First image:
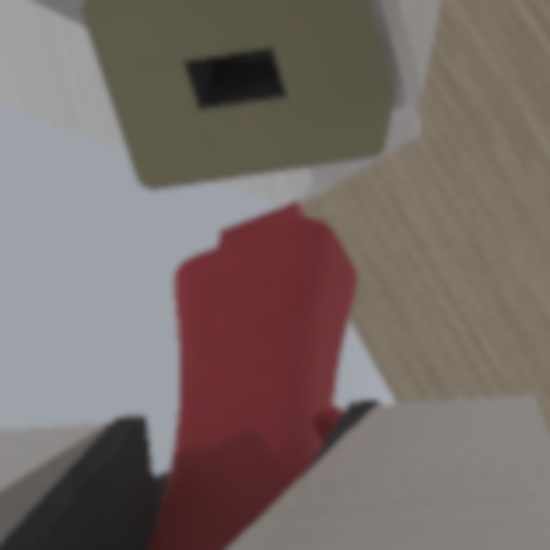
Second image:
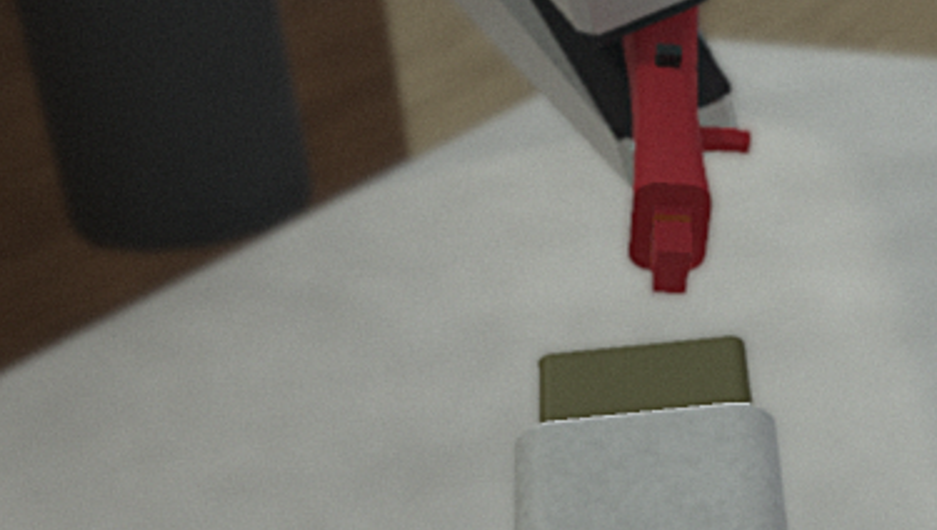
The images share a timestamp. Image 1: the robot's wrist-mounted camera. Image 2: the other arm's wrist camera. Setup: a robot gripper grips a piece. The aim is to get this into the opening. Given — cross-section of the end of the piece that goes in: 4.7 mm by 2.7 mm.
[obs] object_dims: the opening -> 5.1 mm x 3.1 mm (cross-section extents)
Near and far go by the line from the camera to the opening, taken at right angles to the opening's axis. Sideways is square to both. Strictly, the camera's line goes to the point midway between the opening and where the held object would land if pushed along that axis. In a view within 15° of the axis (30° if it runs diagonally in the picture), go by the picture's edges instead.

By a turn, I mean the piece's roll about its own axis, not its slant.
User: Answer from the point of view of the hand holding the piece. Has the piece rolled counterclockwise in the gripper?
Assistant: Yes
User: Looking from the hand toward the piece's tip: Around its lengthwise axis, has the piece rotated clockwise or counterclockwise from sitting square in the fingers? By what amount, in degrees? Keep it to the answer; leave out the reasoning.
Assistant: 16 degrees counterclockwise
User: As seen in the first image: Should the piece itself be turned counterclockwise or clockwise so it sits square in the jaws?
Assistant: Clockwise
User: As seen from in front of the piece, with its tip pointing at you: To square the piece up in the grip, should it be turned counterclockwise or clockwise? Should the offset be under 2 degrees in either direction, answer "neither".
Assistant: Counterclockwise
